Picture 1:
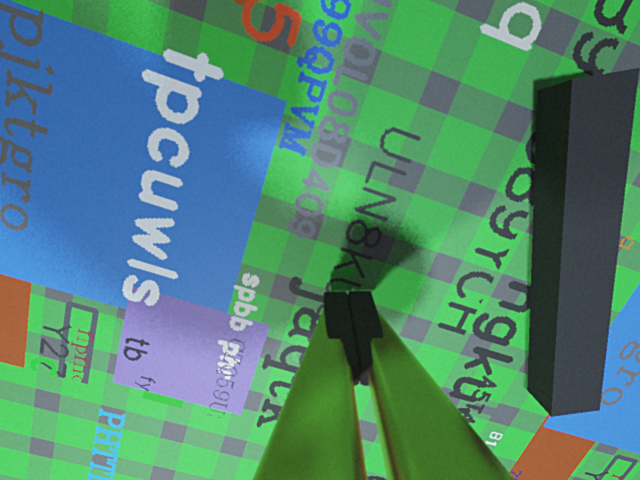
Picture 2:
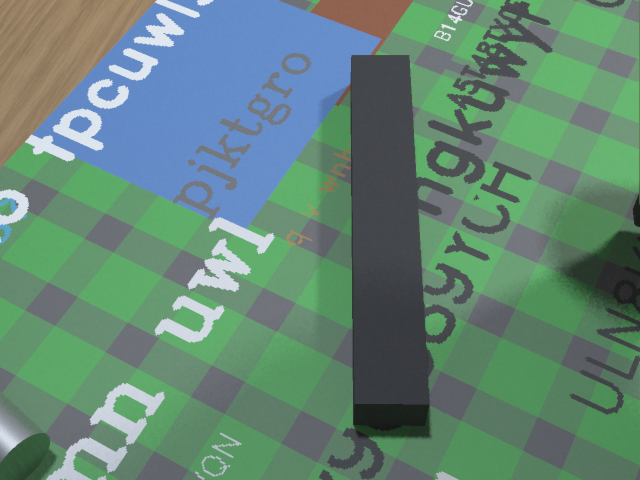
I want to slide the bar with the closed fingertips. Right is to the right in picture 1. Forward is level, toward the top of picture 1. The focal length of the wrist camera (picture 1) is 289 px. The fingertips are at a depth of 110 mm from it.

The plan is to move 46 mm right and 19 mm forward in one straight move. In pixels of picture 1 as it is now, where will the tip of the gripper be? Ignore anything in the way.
(474, 251)

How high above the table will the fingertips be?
6 mm

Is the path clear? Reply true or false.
true

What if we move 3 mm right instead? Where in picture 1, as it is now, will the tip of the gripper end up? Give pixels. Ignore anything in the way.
(354, 299)

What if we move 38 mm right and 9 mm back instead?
(444, 320)
